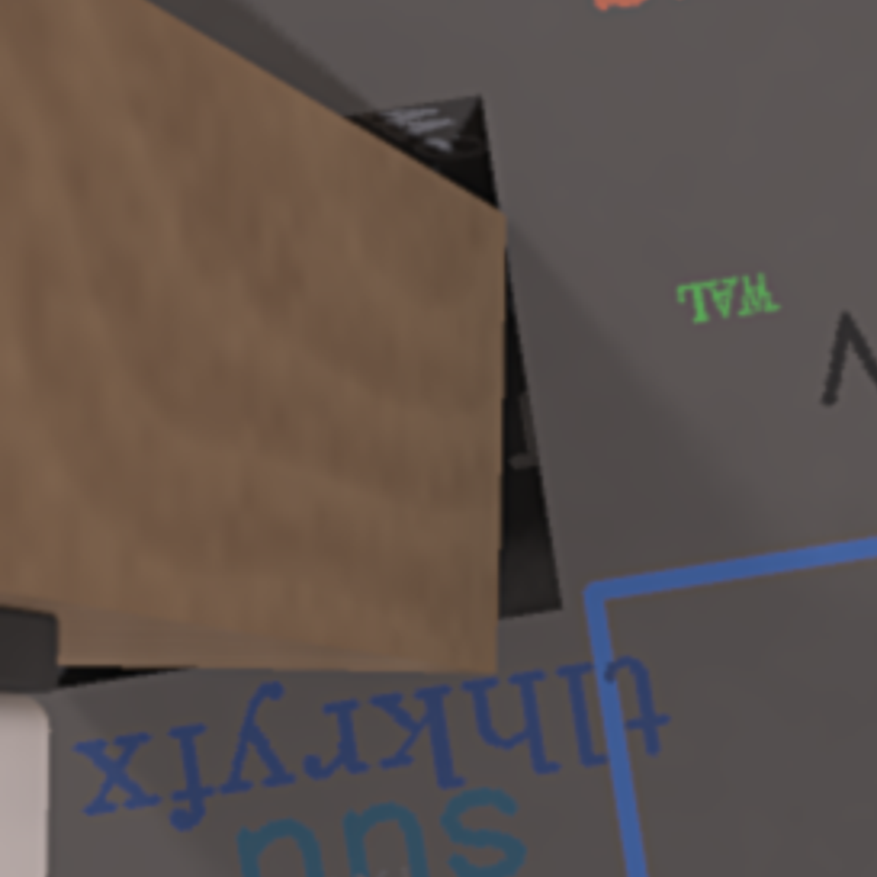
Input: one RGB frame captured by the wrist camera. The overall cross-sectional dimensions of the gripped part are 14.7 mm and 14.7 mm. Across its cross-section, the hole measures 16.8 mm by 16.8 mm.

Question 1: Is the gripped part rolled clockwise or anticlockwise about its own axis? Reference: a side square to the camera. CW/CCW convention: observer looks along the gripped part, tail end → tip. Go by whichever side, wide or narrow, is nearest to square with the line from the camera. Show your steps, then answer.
Across its tip, its midline runs from (267, 668) to (276, 210)
Square to the camera, that would run from (203, 658) to (341, 221)
So it's rolled about 16° anticlockwise
Answer: Anticlockwise
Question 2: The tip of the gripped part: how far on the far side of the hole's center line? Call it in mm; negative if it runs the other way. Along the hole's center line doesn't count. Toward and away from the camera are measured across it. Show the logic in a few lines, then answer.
Tip at (272, 439), hole at (265, 392)
Gap along the axis ≈ 0.1 mm
Pushed straight in, it lands at (274, 440)
Its miss has a component of 23.8 px nearer to the camera
Scale that way ≈ 31.04 px/mm
Offset = 23.8 / 31.04 = 0.8 mm
Answer: -0.8
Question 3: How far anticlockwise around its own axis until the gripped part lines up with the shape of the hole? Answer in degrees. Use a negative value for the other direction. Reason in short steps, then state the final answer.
Across its tip, its midline runs from (267, 668) to (276, 210)
Matched to the hole, that would run from (307, 666) to (236, 213)
So it's rolled about 10° clockwise
Answer: 10
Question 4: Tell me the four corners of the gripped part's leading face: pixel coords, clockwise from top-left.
(48, 205), (505, 215), (496, 673), (38, 663)
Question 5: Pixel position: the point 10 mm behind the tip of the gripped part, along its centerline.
(89, 381)
